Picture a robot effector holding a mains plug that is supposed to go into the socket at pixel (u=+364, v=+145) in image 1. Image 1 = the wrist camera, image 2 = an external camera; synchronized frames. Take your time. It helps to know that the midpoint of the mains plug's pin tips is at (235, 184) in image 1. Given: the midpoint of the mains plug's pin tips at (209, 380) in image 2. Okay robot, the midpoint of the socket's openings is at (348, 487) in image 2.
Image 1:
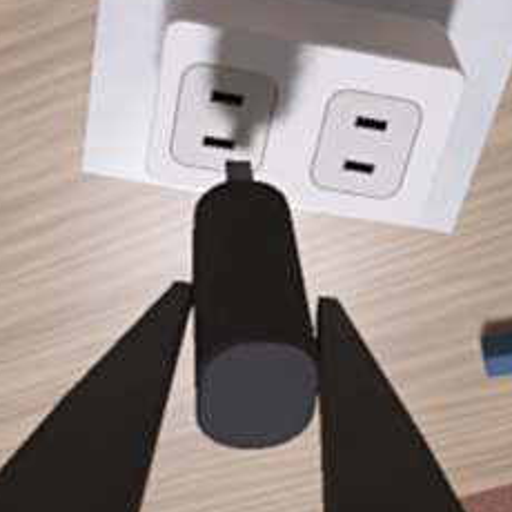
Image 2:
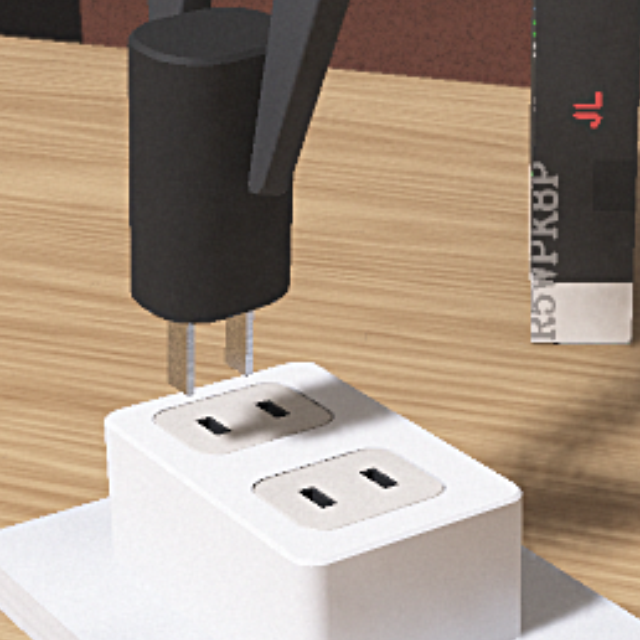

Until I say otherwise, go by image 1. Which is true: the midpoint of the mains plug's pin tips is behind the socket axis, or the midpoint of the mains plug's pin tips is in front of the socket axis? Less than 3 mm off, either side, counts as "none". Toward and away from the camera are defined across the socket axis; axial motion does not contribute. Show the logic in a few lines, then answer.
Image 1: tip at (235, 184), socket at (364, 145)
Image 2: tip at (209, 380), socket at (348, 487)
Let g be the gap along the axis, d the offset away from image 1's camera, and s the offset to the right in image 1
s ≈ -31.6 mm
In image 1 it looks 4.3 mm out along the axis: 0.52 g + 0.85 d + 0.12 s = 4.3
In image 2 it looks 19.8 mm out along the axis: 0.89 g - 0.32 d - 0.31 s = 19.8
Solving: g = 12.0 mm, d = 2.2 mm
Answer: none

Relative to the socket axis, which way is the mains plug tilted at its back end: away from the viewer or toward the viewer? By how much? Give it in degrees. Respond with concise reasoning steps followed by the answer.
If it were straight, the mains plug would be seen about 34° from end-on
It's seen about 35° from end-on
Its back end leans 35 - 34 = 1° away from the viewer, so its tip points toward the viewer
Answer: Away, 1°

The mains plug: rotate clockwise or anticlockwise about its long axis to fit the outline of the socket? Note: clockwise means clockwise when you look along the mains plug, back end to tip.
Clockwise
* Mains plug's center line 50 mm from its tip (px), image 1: (251, 334)
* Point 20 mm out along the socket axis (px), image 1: (372, 191)
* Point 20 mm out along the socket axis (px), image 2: (346, 381)
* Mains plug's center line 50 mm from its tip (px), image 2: (212, 119)
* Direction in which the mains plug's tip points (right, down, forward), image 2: [-0.06, 0.87, 0.49]
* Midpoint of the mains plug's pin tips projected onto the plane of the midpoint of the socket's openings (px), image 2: (212, 440)
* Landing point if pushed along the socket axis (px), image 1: (237, 157)
